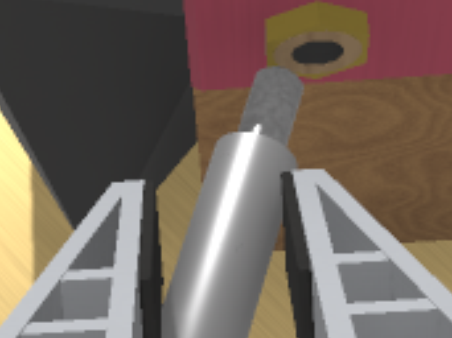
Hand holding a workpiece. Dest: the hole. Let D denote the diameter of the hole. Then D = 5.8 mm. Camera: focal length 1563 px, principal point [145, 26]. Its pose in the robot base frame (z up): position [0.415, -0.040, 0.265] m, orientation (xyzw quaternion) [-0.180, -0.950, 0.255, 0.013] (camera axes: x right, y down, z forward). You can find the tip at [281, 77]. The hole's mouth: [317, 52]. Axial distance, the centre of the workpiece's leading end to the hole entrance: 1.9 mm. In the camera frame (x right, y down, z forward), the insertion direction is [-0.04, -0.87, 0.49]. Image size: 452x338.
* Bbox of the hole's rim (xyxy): [291, 39, 344, 65]
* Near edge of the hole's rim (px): [316, 40]
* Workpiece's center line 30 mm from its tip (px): [208, 311]
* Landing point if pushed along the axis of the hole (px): [279, 62]
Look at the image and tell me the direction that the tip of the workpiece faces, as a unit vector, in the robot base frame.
[-0.59, -0.79, -0.16]
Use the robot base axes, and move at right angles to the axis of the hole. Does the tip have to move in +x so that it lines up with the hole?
No
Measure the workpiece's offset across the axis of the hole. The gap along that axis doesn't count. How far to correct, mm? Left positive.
-4.3 mm
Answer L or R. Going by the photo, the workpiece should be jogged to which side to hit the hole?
R
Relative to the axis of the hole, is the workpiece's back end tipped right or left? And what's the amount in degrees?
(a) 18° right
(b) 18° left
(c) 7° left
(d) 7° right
b
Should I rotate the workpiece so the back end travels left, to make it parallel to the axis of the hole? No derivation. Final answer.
No
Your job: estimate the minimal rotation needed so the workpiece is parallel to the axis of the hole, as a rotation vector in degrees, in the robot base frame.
[-9, 3, 19]
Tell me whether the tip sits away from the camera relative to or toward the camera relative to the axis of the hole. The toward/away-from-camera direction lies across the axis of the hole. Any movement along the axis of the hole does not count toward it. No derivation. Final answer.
Away
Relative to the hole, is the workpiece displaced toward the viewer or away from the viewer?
Away from the viewer
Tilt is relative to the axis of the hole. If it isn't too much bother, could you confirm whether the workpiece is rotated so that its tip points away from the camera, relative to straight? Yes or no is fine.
Yes
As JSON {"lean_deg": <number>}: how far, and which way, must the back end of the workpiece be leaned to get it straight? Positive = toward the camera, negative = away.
{"lean_deg": -11}
